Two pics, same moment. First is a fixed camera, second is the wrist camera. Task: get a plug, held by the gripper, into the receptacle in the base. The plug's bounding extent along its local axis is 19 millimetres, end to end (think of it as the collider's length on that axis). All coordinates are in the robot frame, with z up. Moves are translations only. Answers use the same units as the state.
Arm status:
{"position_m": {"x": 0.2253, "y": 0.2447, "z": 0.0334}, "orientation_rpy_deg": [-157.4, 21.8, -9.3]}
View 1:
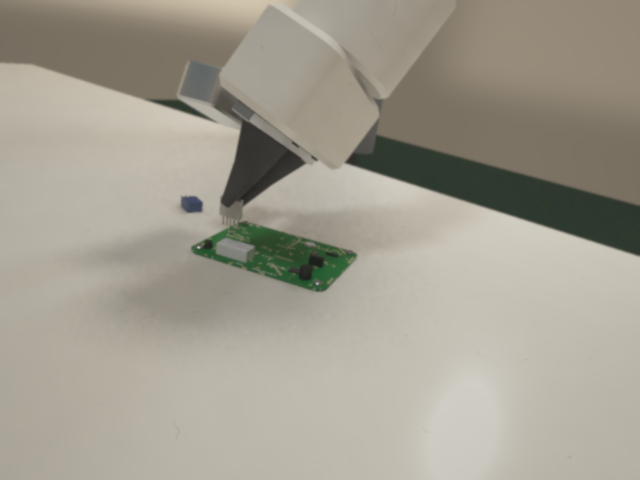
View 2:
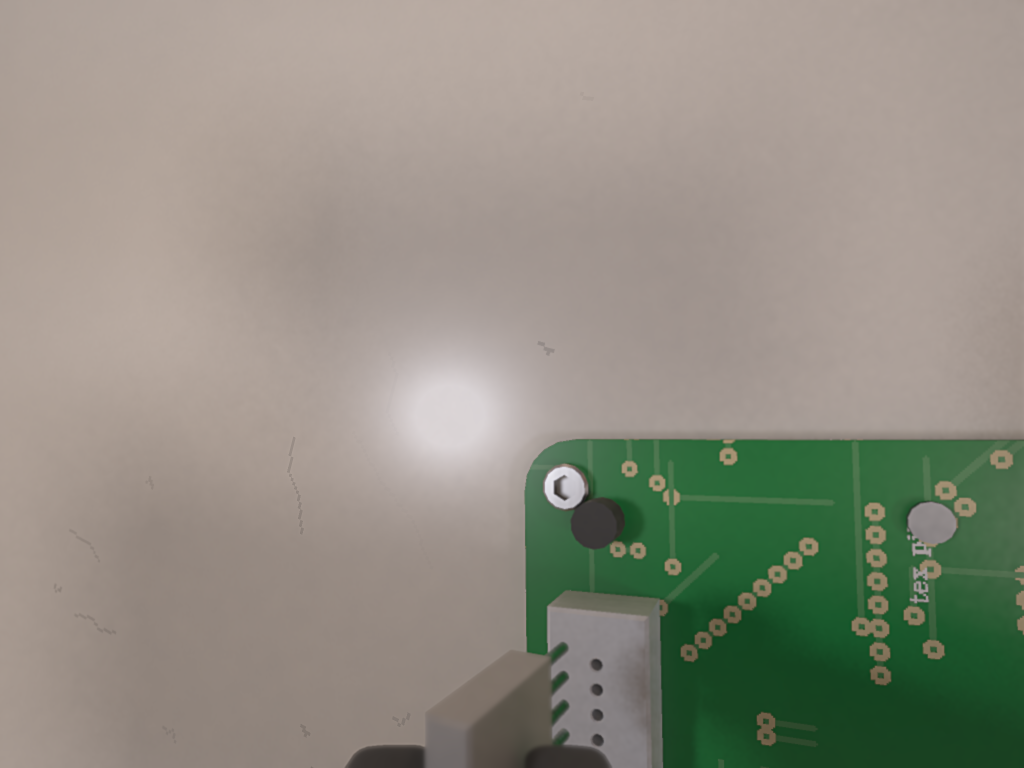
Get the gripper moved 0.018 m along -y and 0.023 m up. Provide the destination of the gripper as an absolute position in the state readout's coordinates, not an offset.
{"x": 0.2253, "y": 0.2267, "z": 0.0564}
